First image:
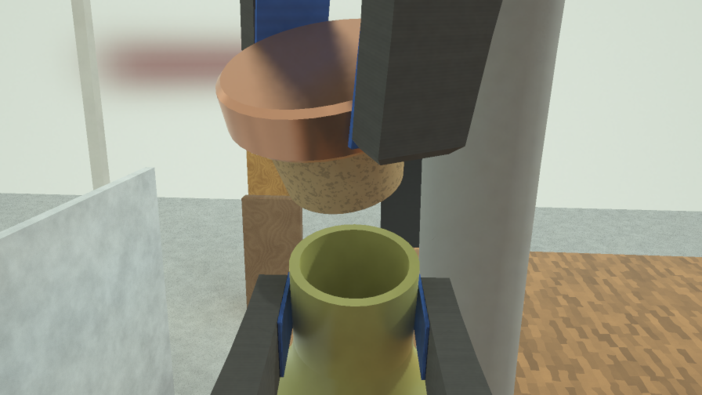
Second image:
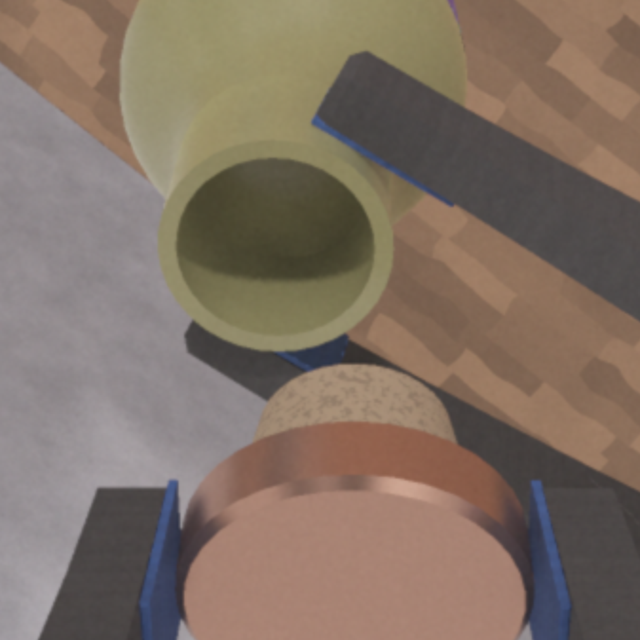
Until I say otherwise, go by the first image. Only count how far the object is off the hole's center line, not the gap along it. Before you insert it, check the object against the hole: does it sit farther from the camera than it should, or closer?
Closer
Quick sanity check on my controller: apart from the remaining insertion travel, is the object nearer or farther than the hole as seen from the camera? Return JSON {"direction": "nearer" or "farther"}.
{"direction": "nearer"}
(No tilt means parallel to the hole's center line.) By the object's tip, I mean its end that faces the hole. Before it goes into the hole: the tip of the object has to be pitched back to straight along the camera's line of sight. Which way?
Toward the lens
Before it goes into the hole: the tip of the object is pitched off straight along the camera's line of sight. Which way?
Away from the lens
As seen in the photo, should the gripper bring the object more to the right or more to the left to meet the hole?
It should bring it more to the right.
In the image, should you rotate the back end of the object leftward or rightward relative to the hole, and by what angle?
Rightward, 9°
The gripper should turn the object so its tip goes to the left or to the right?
So the tip goes to the left.
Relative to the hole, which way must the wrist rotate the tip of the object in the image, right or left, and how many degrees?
Left, 9 degrees
